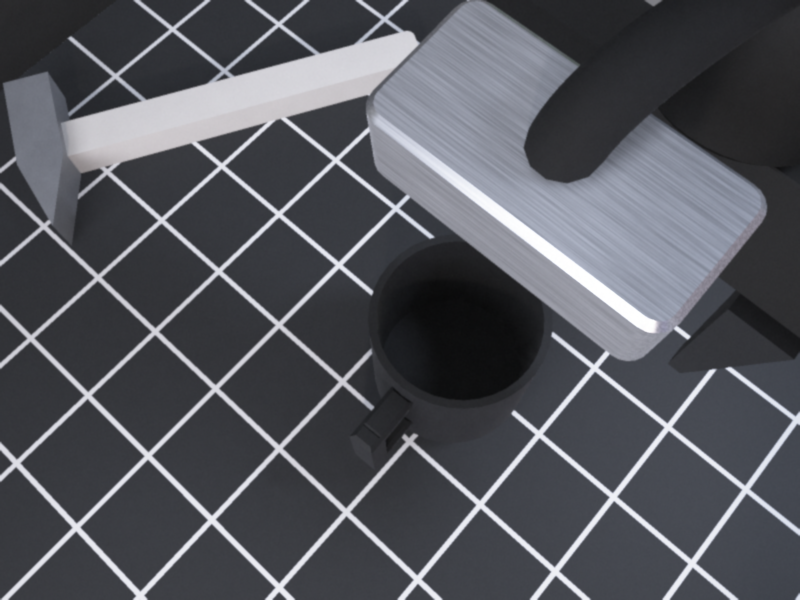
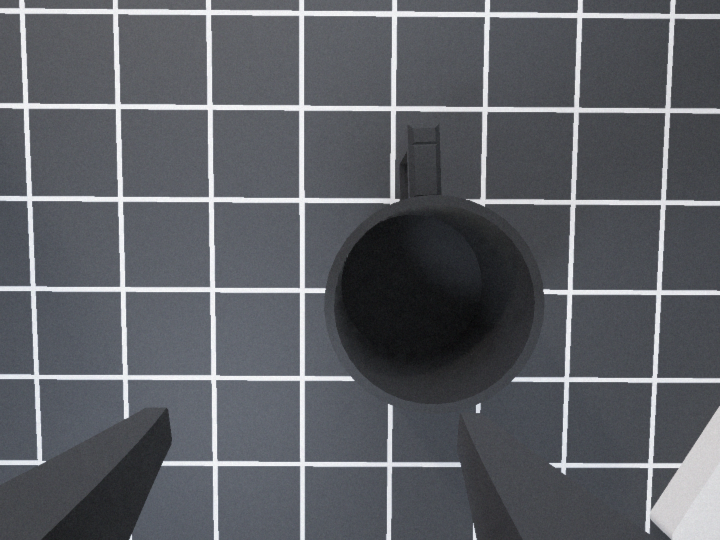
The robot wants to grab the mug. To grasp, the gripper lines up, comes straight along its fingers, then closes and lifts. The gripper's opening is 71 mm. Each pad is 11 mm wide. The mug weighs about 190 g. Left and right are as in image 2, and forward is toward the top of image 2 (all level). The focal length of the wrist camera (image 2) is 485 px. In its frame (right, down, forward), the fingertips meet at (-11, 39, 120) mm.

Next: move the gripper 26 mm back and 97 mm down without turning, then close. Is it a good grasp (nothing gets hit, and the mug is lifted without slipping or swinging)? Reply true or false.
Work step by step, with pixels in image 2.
Open fingertips: (255, 396) and (412, 399)
Their height above the table: 35 mm
Way in: clear.
Between the pads: nothing. They close 5 mm to the side of it.
Answer: false

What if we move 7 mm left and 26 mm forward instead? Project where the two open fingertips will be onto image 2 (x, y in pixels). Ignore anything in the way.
(139, 319) and (432, 324)

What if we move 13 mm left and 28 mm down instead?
(162, 388) and (395, 392)

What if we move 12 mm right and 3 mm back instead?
(217, 436) and (504, 441)

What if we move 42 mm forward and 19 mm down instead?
(192, 250) and (446, 254)
